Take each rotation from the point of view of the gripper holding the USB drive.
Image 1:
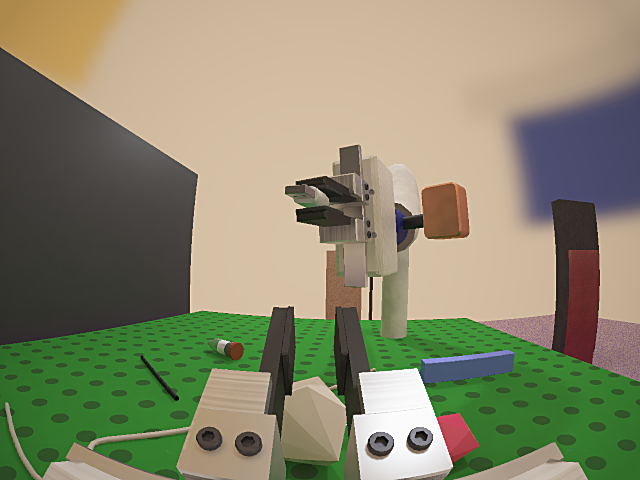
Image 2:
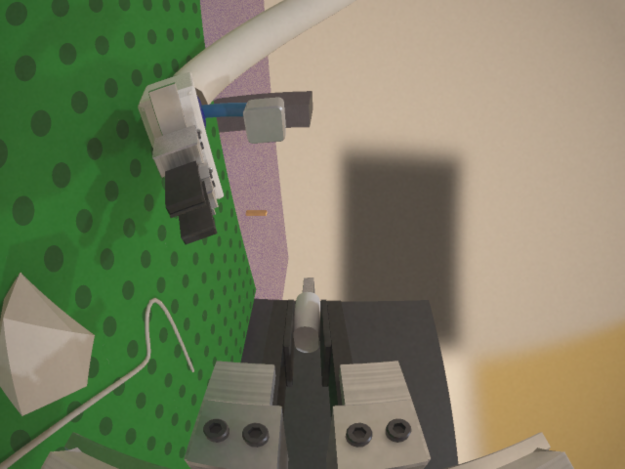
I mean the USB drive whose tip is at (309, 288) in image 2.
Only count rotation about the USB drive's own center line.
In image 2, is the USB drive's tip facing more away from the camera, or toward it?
away
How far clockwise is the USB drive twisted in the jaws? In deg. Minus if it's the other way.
-4
